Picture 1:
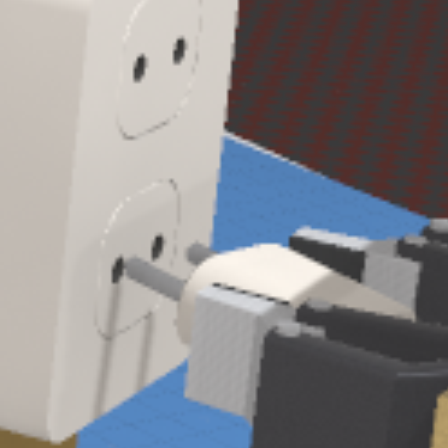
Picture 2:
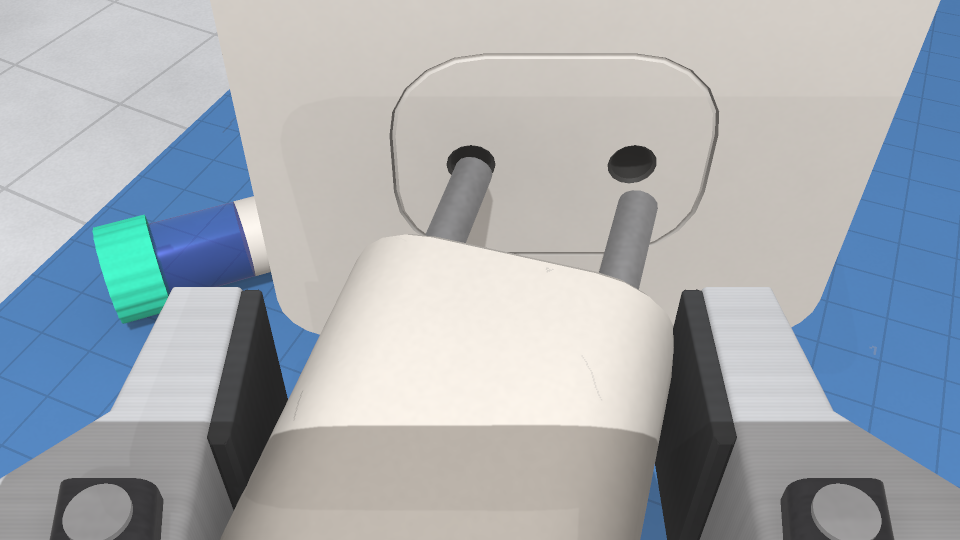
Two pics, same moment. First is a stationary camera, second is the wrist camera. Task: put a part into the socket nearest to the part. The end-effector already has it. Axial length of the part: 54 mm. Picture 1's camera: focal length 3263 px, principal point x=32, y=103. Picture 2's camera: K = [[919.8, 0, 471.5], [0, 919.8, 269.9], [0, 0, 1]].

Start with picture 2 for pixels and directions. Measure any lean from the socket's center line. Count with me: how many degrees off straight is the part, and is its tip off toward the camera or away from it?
3 degrees, toward the camera.

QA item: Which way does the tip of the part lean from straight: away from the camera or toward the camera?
The tip leans 3° toward the camera.

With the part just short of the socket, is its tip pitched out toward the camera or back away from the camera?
Out toward the camera

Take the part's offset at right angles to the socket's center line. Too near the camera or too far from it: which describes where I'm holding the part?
Too near the camera.

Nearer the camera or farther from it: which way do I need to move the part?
Farther from it.

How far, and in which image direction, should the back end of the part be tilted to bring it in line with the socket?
17° to the right
